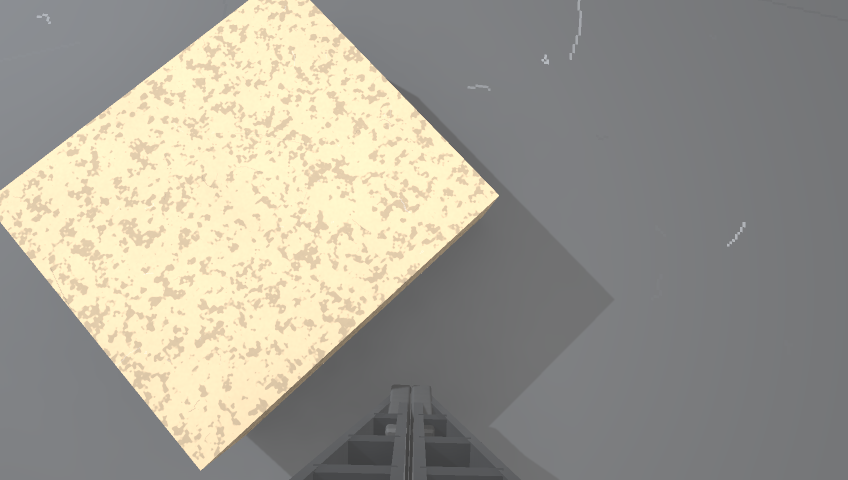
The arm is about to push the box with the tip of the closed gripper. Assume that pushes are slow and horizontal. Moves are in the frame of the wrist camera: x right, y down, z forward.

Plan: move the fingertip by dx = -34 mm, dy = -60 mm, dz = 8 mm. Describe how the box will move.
It slides, and turns counterclockwise by about 10° (seen from above).

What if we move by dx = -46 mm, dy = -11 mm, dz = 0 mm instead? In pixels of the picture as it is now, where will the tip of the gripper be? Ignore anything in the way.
(222, 376)
